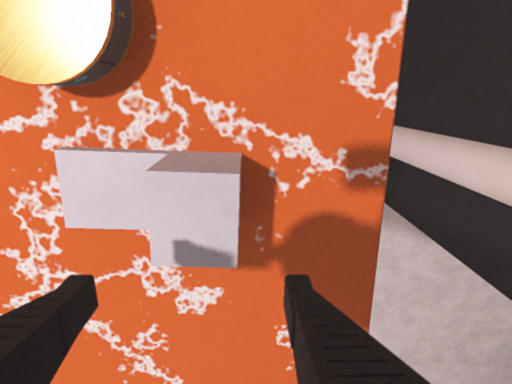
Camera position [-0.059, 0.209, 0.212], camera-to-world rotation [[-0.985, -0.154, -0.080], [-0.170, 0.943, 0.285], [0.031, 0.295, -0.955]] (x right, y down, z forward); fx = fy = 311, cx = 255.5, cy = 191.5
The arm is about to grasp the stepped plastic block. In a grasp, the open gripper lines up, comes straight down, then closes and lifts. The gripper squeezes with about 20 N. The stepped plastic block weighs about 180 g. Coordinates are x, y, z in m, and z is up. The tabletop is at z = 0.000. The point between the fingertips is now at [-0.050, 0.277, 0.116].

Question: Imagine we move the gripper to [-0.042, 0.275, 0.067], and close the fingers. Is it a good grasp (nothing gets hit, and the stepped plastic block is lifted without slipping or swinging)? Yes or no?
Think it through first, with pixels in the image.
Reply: Open fingertips: [125, 225] and [257, 226]
Their height above the table: 0.067 m
Way in: clear.
Between the pads: nothing. They close 0.006 m short of it.
Answer: No
